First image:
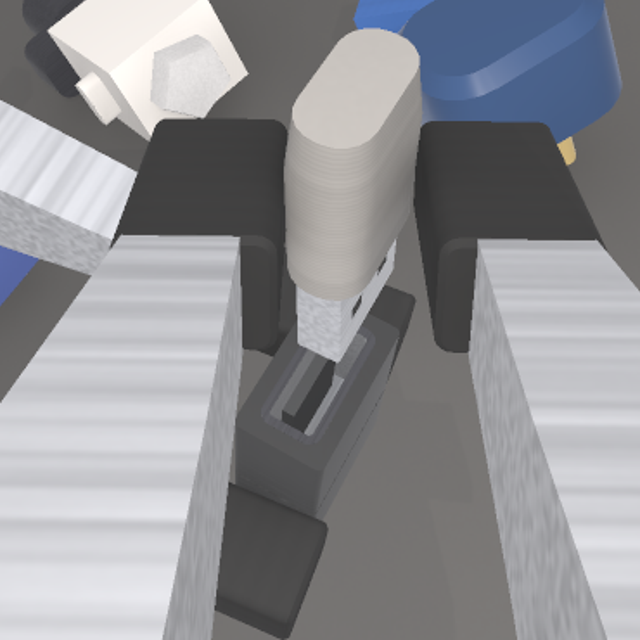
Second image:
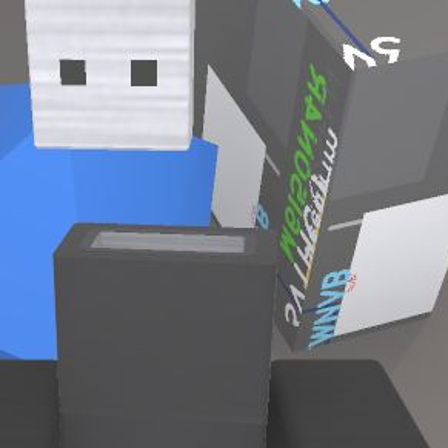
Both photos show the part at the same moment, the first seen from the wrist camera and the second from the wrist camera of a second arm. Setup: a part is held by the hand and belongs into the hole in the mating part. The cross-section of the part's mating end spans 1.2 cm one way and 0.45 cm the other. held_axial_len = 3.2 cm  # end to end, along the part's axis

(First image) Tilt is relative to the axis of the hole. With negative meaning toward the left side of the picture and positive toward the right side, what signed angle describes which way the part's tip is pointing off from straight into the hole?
+3°
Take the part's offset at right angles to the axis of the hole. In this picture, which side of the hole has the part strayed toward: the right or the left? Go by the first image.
It has strayed toward the right.
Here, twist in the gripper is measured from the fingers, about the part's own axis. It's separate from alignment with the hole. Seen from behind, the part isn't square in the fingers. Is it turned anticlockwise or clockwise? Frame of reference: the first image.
clockwise
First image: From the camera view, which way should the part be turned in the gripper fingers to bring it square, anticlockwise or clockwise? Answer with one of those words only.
anticlockwise
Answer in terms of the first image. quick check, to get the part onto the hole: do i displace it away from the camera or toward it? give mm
toward the camera, 4.1 mm
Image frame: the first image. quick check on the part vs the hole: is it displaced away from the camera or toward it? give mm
away from the camera, 4.1 mm
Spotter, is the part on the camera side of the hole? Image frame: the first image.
No
